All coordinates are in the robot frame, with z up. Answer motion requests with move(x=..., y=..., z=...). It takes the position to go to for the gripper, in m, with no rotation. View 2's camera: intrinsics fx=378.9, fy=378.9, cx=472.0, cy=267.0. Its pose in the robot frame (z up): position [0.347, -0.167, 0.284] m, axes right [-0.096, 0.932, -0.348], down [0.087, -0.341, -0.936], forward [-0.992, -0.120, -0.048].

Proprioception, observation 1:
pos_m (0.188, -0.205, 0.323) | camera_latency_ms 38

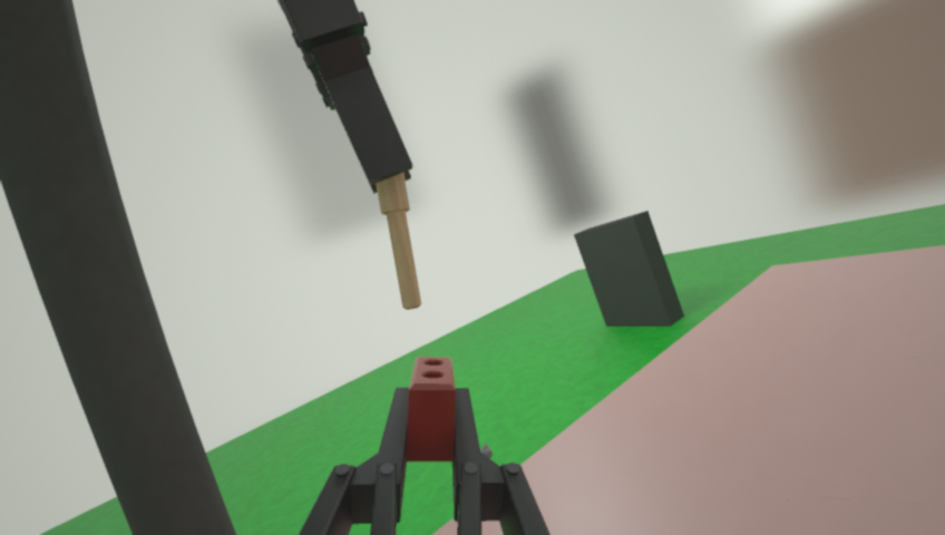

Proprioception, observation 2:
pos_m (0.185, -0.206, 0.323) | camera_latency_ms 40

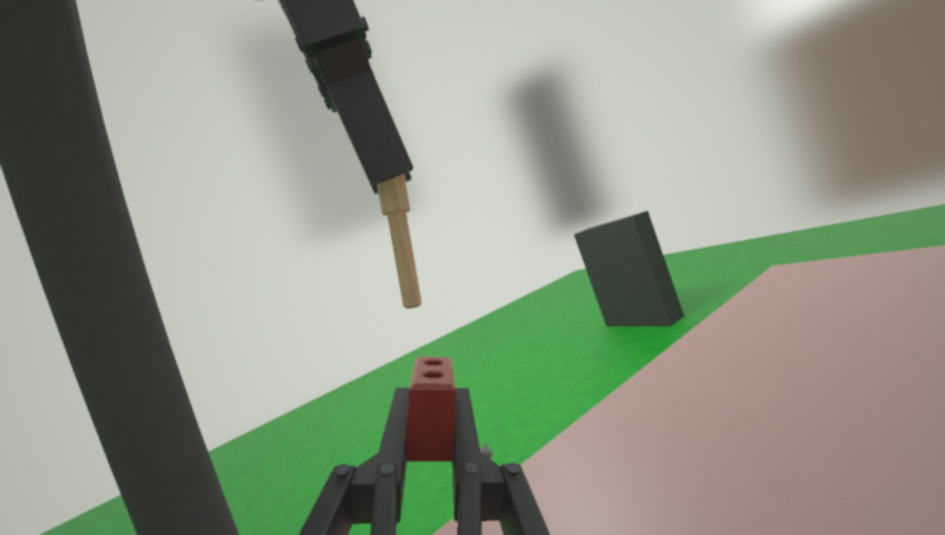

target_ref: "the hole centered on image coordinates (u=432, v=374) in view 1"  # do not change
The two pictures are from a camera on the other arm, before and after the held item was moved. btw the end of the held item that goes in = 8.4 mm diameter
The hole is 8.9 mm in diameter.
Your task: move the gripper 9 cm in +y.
move(x=0.185, y=-0.116, z=0.323)
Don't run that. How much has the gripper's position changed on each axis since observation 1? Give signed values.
(-0.003, -0.001, 0.000)
